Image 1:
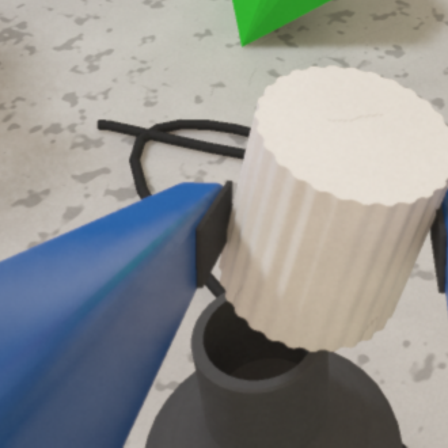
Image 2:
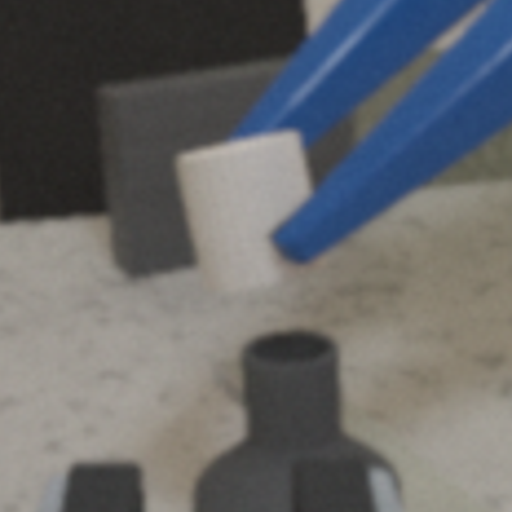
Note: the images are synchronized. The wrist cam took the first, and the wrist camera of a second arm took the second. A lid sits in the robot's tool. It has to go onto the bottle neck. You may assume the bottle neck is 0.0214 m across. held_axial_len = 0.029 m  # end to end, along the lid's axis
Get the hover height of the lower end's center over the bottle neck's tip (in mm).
14 mm

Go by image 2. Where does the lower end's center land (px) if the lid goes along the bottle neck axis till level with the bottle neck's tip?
[268, 336]

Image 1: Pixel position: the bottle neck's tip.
[259, 333]

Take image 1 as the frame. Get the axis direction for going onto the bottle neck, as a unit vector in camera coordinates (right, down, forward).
[-0.02, 0.76, 0.65]

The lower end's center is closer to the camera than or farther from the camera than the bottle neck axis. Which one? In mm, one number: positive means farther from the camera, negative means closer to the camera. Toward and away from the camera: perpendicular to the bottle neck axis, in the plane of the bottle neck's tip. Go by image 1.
-2

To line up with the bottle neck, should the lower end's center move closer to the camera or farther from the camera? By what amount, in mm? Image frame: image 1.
Farther, 2 mm

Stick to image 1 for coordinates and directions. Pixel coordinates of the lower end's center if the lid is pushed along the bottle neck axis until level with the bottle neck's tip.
[313, 334]

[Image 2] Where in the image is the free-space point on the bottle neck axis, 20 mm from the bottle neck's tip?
[285, 260]

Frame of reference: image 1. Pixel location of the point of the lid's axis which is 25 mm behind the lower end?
[351, 152]

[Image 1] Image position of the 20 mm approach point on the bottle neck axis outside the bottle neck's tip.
[249, 247]

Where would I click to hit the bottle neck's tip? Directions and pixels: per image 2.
[289, 347]

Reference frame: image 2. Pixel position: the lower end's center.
[265, 275]

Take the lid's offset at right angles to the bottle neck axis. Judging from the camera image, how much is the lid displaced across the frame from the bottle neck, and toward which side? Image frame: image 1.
8 mm toward the right

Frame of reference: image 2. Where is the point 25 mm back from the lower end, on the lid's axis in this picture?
[240, 163]

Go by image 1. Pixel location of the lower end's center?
[310, 275]
